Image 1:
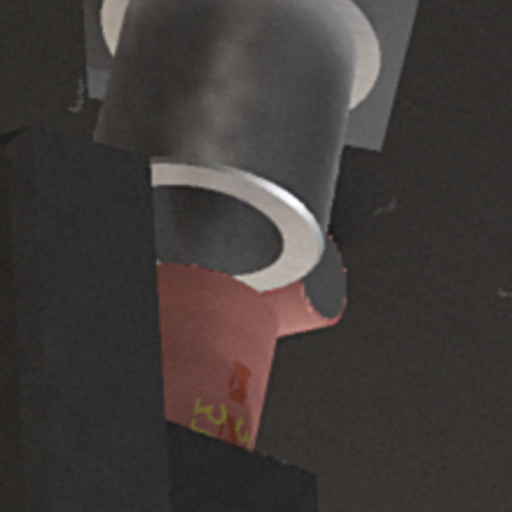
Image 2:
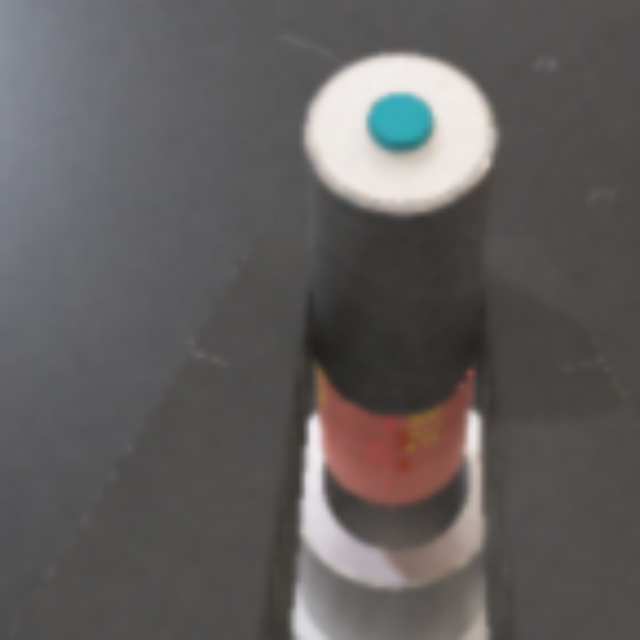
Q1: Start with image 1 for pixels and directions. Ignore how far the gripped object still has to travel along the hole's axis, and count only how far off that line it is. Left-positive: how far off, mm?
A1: -1.1 mm

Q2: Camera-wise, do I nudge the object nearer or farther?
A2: nearer

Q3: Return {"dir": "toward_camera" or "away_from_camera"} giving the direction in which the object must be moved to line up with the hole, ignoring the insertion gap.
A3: {"dir": "toward_camera"}

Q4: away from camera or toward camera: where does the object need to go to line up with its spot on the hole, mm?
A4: toward camera, 0.7 mm
